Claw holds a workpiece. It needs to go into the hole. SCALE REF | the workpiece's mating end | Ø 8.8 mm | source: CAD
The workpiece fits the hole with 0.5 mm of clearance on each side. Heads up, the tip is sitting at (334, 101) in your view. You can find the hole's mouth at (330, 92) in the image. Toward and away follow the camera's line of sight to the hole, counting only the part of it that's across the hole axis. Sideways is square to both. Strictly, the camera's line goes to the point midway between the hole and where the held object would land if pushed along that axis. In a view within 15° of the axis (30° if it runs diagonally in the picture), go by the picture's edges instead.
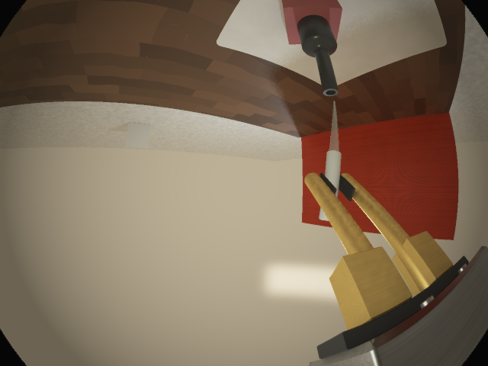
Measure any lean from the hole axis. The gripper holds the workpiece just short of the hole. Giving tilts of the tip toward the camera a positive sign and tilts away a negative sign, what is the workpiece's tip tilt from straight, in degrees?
-13°

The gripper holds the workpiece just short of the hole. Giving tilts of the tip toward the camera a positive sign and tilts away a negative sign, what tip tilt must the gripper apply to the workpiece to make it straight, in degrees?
+13°

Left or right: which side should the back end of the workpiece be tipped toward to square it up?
Right

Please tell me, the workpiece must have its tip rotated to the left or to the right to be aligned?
To the left.

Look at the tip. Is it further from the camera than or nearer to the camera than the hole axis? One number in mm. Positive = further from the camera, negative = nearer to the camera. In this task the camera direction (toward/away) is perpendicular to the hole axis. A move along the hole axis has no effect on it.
-2

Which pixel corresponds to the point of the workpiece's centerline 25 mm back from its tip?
(334, 123)

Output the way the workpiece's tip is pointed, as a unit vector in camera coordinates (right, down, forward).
[0.20, -0.97, 0.15]

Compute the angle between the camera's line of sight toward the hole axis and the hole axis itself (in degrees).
61

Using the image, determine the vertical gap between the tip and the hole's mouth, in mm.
11

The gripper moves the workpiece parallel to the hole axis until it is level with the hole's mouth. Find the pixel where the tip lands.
(332, 91)
